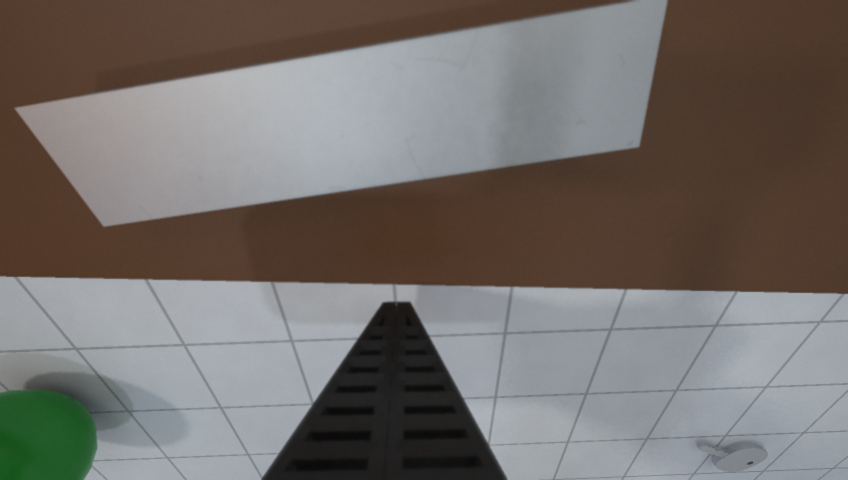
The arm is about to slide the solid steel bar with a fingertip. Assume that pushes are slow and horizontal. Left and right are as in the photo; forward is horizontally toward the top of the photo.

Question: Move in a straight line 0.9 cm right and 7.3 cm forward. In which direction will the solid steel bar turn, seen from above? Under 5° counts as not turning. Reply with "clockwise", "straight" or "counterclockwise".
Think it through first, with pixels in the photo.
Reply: The push goes from (397, 313) to (423, 88).
In the photo, it goes mostly up.
The center of mass is at (350, 117). Projected to the push's height, it's at (347, 122).
The push's line passes right of the center of mass.
Pushing up, right of the center of mass, turns it counterclockwise.
Answer: counterclockwise
